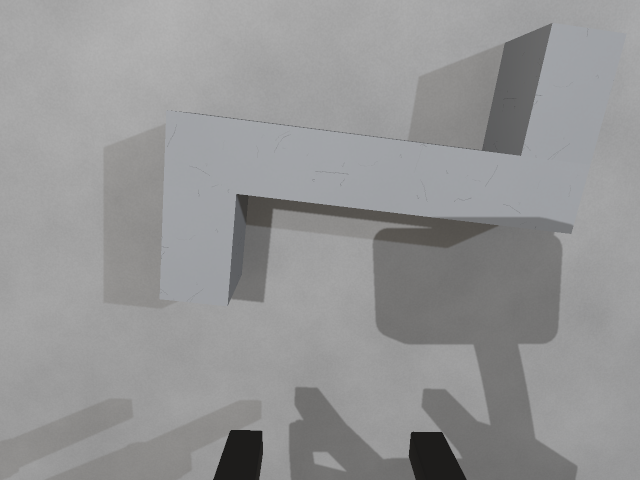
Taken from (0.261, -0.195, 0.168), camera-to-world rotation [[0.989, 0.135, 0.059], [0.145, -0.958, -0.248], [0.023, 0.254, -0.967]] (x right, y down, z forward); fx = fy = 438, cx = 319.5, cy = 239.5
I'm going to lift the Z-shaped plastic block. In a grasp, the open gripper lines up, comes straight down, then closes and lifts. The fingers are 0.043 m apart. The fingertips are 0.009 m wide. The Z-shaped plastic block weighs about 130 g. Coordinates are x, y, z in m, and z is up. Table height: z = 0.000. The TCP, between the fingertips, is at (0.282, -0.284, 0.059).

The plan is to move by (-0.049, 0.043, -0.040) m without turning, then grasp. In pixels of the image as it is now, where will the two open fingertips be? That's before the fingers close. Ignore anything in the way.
(147, 244) and (271, 247)

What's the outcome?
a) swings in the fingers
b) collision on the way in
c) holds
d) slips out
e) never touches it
c
